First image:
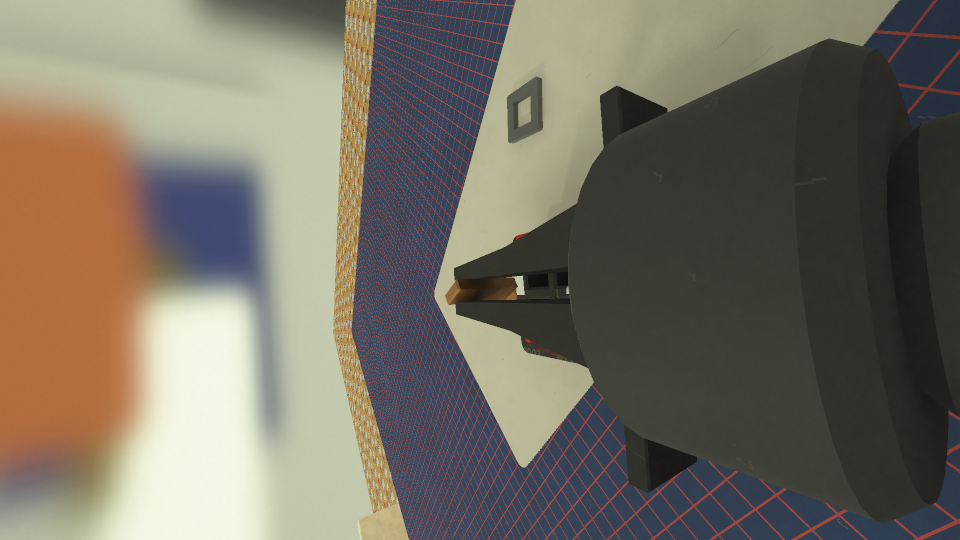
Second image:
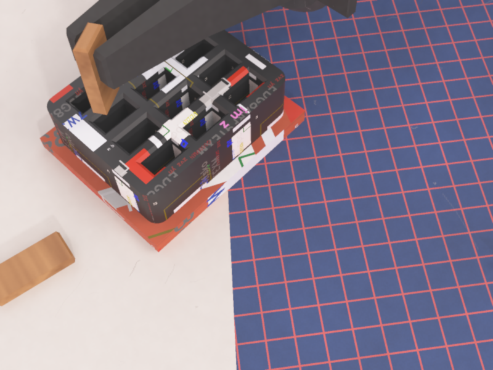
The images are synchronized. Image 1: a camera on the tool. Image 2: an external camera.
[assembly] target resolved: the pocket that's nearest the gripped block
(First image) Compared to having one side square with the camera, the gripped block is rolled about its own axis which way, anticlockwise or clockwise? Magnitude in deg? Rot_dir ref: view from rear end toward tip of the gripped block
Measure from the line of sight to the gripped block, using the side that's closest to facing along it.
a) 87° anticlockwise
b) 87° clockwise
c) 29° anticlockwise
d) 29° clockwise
c
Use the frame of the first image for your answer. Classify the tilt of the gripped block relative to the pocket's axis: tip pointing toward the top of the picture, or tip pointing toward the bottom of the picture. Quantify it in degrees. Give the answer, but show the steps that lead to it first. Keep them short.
Tip at (510, 289)
30 mm back along its center line: (461, 291)
If it were straight, that would be at (460, 294)
The difference has a component of 2.8 px toward the top of the picture
At about 2.06 px/mm, that's 2.8 / 2.06 = 1.4 mm
Its rear end leans asin(1.4 / 30) = 3° that way, so its tip points toward the bottom of the picture
=> down, 3°
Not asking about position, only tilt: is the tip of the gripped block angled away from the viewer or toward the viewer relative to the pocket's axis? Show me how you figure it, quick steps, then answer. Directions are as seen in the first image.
Tip at (510, 289)
30 mm back along its center line: (461, 291)
If it were straight, that would be at (460, 294)
The difference has a component of 1.1 px toward the viewer
At about 0.94 px/mm, that's 1.1 / 0.94 = 1.2 mm
Its rear end leans asin(1.2 / 30) = 2° that way, so its tip points away from the viewer
=> away
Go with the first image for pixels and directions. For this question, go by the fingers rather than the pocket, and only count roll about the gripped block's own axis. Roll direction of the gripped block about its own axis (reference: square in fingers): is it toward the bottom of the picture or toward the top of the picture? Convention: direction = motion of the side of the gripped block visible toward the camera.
up
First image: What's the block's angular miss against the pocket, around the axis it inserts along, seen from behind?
29 degrees counterclockwise
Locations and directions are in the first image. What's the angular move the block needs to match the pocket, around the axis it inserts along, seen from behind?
29 degrees clockwise
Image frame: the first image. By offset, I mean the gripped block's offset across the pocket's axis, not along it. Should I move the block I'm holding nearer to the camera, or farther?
I should move it nearer.
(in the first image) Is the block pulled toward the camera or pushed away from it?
pushed
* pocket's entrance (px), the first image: (535, 279)
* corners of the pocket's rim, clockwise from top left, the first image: (525, 272), (545, 270), (547, 286), (526, 287)
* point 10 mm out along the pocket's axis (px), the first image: (521, 280)
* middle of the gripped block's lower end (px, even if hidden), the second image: (107, 101)
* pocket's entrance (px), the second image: (114, 113)
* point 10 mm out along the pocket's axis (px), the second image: (109, 99)
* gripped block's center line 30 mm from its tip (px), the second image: (90, 47)
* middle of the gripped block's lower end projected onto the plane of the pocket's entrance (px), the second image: (114, 123)
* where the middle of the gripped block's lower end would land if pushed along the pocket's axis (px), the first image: (532, 286)
